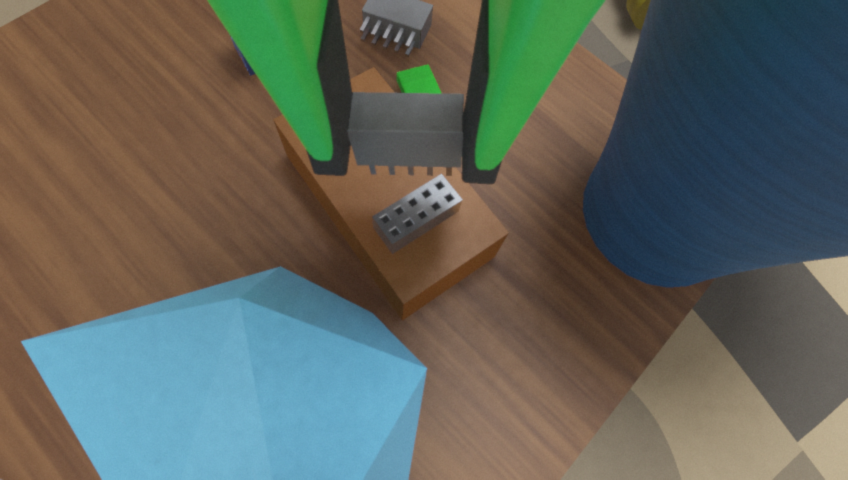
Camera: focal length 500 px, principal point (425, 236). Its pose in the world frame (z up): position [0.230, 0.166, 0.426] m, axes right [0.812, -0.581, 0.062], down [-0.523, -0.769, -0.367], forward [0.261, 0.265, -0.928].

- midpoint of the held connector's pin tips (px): (411, 164)
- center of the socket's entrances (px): (417, 208)
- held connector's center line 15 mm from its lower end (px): (408, 131)
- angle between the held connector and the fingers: 3.7°
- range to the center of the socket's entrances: 15.3 cm
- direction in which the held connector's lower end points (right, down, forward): [0.03, 0.41, 0.91]
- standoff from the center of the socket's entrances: 19 mm
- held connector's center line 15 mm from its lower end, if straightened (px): (414, 134)
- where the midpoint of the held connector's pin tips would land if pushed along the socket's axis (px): (409, 195)
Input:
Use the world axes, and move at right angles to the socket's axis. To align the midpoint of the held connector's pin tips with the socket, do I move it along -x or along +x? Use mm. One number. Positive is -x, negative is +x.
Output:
0
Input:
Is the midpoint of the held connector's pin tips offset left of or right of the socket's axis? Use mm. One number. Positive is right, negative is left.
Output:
-3
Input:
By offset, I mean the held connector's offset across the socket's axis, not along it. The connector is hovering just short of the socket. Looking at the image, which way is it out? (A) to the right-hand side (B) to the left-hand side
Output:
B
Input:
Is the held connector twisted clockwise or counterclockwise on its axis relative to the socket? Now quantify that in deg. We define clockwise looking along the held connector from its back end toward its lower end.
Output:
38.3° clockwise
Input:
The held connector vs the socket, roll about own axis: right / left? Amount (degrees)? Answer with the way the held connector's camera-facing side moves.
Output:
38.3° left
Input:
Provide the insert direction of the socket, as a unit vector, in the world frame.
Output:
[0.00, 0.00, -1.00]
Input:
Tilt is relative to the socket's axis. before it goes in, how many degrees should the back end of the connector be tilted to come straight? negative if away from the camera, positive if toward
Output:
+2.1°
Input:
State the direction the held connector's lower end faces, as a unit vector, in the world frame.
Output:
[0.05, -0.09, -0.99]
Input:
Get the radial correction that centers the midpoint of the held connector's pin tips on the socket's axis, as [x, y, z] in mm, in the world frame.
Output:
[-0.3, -4.8, 0.0]
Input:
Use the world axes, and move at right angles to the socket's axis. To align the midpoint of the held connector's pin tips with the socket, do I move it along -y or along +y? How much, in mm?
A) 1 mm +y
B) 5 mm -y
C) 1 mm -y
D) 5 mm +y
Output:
B
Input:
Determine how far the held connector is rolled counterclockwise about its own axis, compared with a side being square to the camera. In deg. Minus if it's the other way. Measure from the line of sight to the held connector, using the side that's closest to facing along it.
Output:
-8.6
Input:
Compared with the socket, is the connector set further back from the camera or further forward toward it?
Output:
Further back
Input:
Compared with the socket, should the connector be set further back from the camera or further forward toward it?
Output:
Further forward
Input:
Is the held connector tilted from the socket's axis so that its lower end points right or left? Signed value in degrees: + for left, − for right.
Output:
-5.6
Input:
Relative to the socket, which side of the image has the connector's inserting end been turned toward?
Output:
Right
